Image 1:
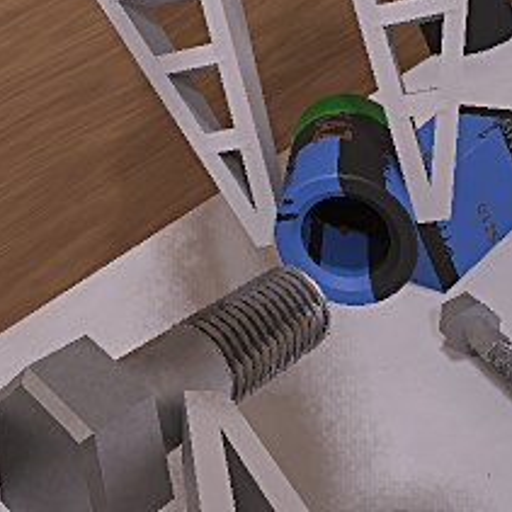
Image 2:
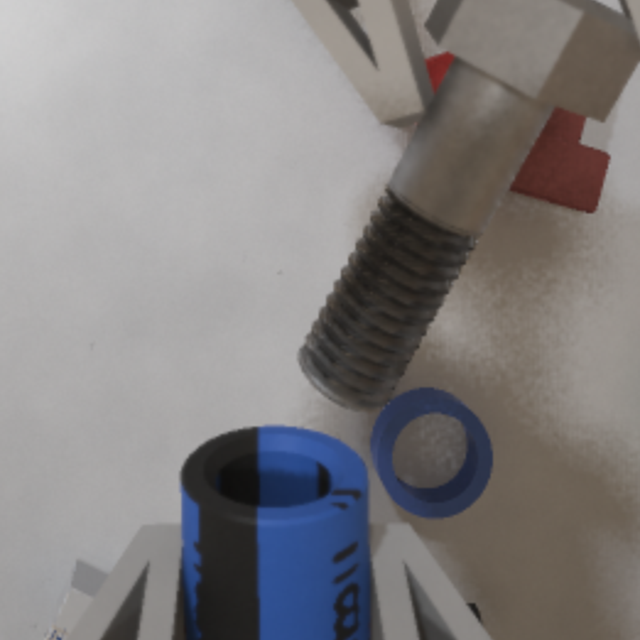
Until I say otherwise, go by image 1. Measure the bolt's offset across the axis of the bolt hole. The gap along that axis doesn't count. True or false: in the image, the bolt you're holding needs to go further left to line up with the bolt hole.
False
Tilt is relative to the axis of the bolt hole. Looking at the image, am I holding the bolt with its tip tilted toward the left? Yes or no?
No
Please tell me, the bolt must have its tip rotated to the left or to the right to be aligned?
To the left.
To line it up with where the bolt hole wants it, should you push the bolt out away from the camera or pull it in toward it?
Pull in
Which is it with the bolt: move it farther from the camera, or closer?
Move it closer to the camera, 7 mm.
